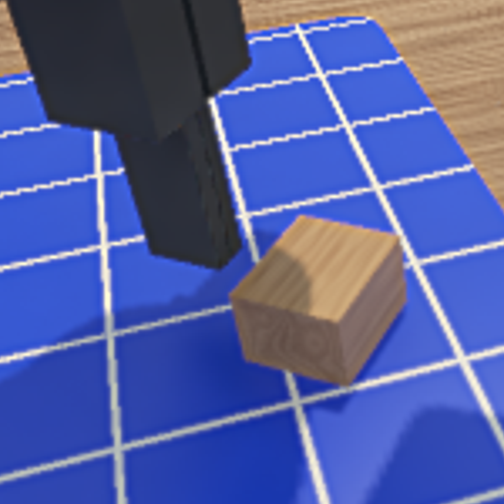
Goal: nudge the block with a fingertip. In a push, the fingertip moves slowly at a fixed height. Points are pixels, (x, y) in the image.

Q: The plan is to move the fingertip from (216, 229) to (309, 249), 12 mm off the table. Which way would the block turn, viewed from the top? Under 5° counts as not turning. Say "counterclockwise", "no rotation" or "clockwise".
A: clockwise
